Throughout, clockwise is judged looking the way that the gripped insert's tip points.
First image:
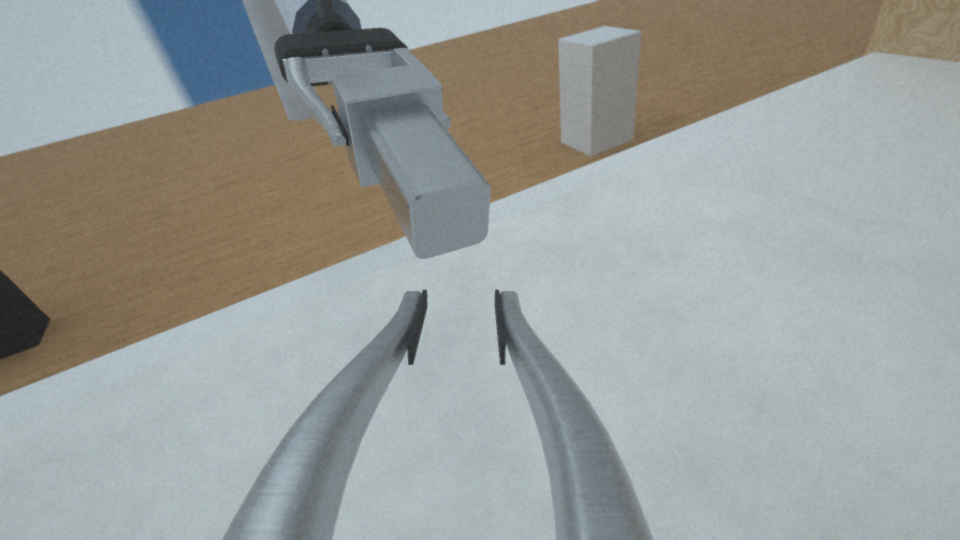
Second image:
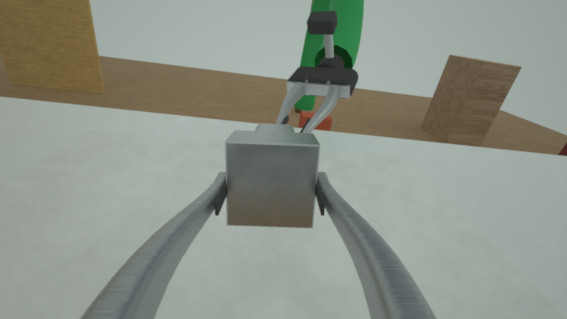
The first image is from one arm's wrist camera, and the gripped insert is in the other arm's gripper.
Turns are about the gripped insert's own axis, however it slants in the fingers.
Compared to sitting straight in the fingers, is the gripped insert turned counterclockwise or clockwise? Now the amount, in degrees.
clockwise, 2°
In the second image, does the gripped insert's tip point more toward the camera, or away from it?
away
